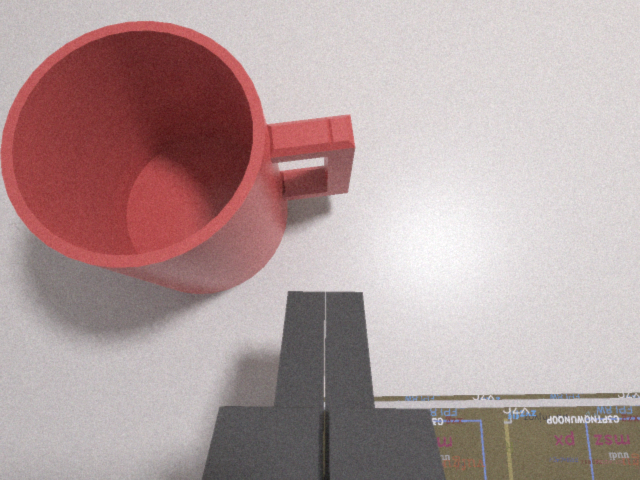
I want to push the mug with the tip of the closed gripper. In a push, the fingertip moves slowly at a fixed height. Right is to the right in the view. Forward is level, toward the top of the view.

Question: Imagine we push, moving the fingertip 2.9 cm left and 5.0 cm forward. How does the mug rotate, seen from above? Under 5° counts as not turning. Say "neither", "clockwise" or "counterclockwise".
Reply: counterclockwise
